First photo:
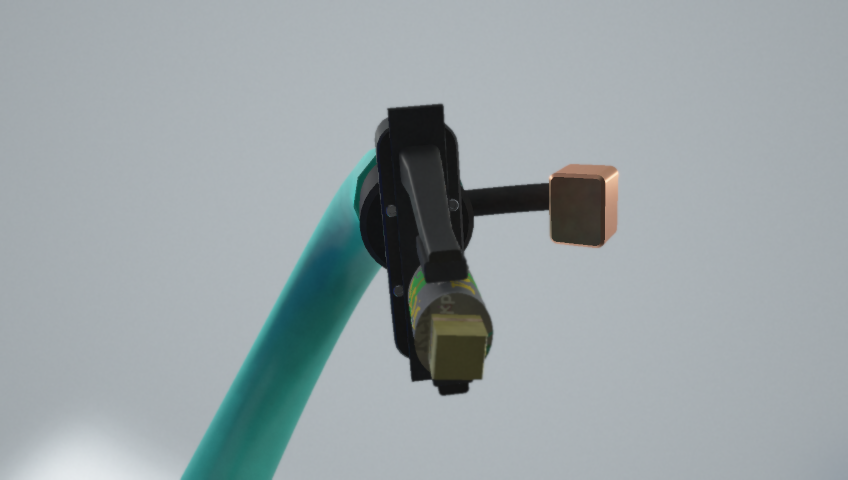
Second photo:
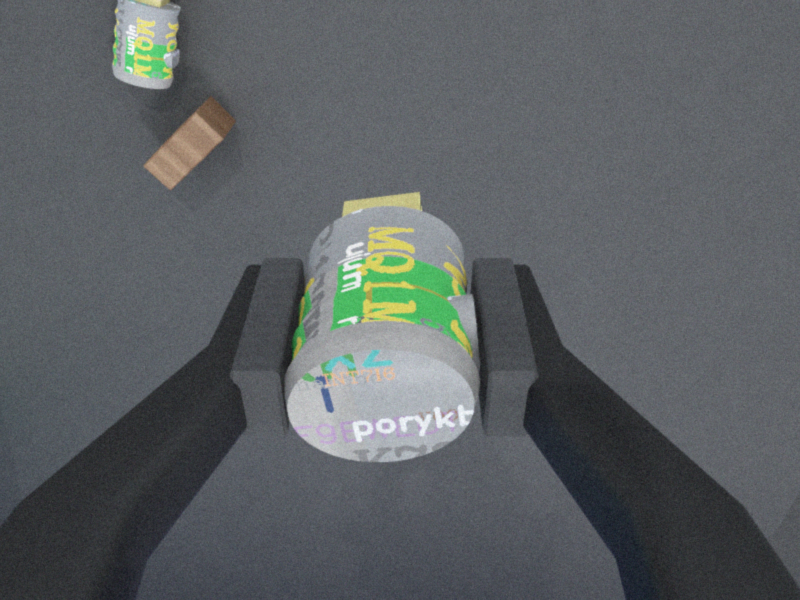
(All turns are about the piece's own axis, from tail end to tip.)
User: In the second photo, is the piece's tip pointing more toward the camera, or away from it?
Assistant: Away
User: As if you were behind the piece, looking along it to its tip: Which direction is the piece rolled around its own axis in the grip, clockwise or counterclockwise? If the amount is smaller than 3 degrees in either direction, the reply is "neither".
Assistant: Counterclockwise
